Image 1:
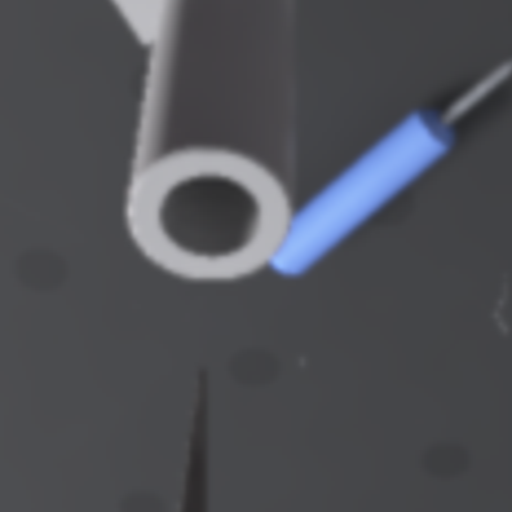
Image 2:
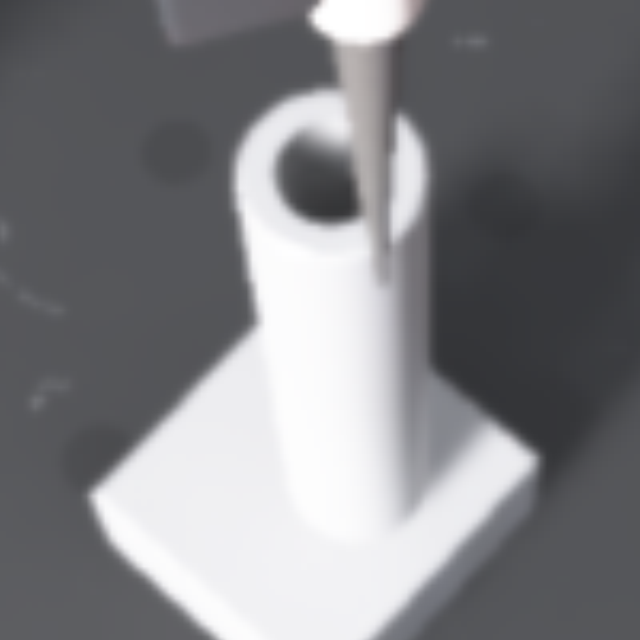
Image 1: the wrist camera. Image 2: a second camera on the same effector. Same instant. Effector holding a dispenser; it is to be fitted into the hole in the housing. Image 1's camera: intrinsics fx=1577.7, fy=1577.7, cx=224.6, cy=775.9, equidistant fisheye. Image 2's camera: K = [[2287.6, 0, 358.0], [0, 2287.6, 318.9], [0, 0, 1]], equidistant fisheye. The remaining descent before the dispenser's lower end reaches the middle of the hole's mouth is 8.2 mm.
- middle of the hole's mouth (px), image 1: [210, 216]
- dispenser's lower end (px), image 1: [203, 372]
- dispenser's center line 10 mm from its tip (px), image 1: [199, 433]
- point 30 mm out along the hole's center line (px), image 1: [195, 398]
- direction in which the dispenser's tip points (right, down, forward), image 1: [0.04, -0.82, 0.58]
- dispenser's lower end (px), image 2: [380, 281]
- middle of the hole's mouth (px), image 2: [332, 172]
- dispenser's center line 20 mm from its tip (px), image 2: [375, 177]
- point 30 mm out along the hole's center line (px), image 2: [317, 5]
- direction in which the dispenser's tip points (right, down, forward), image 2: [0.03, 0.39, 0.92]
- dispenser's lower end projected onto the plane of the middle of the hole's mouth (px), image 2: [382, 318]
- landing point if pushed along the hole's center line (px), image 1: [207, 326]
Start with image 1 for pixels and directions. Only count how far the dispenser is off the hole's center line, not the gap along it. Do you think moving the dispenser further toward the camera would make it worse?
No
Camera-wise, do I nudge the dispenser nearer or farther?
nearer
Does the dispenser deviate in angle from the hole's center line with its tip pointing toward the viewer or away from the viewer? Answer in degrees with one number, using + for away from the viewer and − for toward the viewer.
0
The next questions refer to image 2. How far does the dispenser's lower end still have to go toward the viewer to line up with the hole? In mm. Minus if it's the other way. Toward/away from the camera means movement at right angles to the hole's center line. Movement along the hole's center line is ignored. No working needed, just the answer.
-14.8
